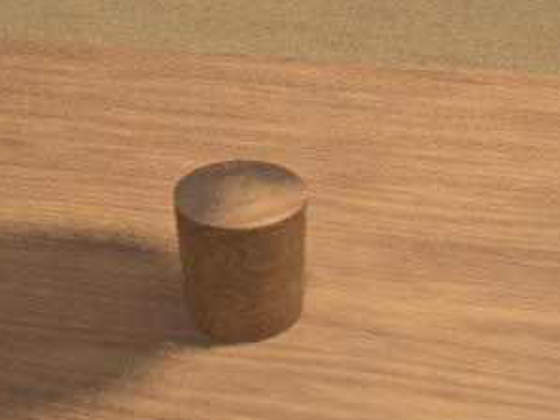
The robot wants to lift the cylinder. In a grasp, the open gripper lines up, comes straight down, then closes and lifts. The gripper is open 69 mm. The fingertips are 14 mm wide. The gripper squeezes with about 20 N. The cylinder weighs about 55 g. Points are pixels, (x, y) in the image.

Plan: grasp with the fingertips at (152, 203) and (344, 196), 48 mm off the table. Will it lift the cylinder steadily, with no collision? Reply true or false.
true
